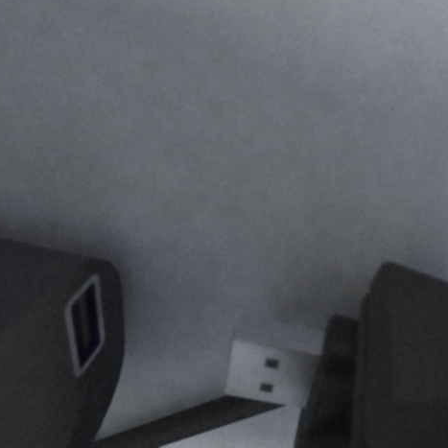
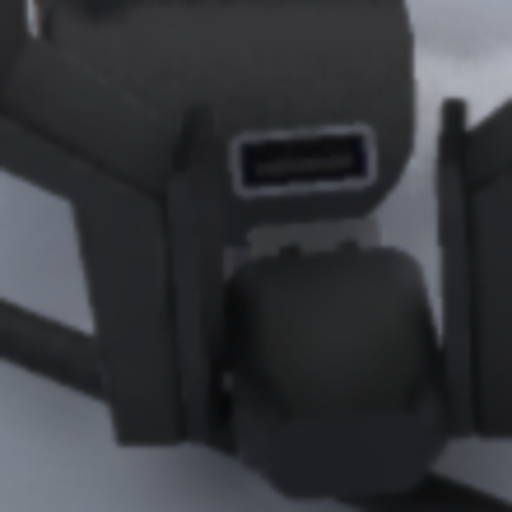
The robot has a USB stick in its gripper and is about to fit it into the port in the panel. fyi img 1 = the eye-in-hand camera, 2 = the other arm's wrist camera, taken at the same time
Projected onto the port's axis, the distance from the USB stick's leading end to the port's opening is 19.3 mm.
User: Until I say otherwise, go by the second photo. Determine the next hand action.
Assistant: It's lined up and straight, so guide it straight in.
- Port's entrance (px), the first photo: (86, 326)
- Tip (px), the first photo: (232, 354)
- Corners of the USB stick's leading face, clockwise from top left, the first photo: (241, 313), (233, 368), (223, 394), (231, 338)
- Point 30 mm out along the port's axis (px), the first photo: (307, 368)
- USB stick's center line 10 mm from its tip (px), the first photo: (302, 368)
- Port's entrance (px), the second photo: (303, 160)
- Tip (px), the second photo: (316, 243)
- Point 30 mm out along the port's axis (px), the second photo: (326, 294)
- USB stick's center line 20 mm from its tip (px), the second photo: (331, 343)
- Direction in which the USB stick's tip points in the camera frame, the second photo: [-0.10, -0.31, 0.95]
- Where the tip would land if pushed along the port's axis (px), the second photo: (302, 160)
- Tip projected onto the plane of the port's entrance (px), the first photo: (86, 327)
